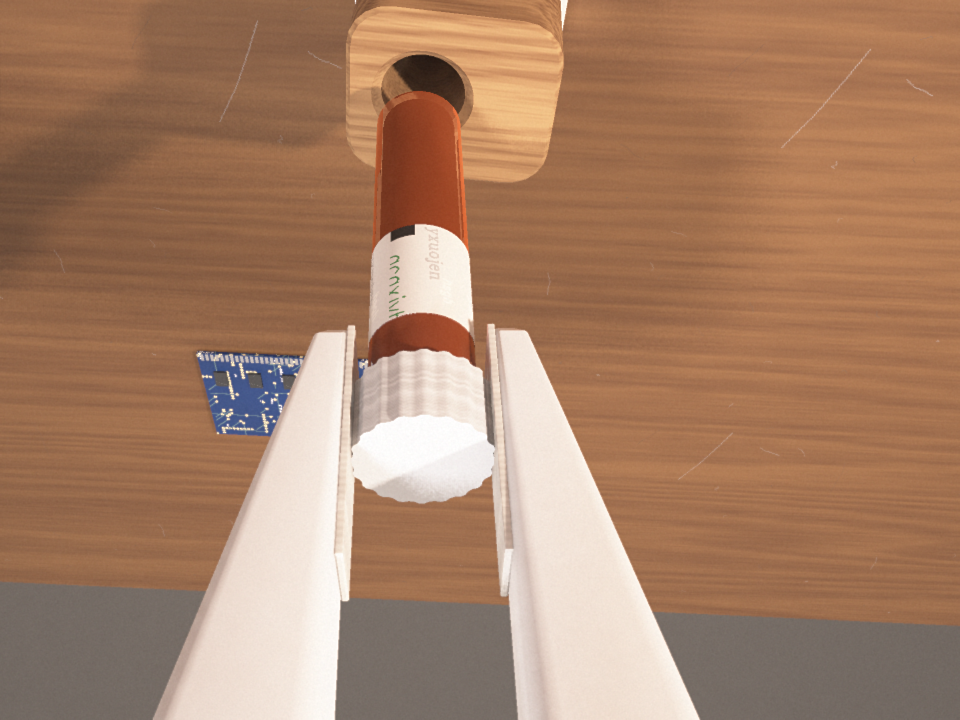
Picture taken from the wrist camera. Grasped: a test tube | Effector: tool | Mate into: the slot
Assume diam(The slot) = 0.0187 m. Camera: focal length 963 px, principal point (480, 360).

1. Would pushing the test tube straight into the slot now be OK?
Not yet. Tilt the test tube's tail end 4.8 degrees left, pivoting on its tip. Shift the test tube 0.9 mm towards the camera. Then guide it straight in.
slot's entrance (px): (422, 97)
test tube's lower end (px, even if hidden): (418, 125)
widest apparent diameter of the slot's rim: 85 px
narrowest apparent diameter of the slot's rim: 73 px
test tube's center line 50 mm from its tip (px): (420, 283)
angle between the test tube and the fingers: 0.0 degrees
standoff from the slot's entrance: 9.3 mm
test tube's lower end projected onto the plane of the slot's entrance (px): (422, 101)
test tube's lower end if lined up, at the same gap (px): (419, 121)
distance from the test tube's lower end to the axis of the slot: 0.9 mm
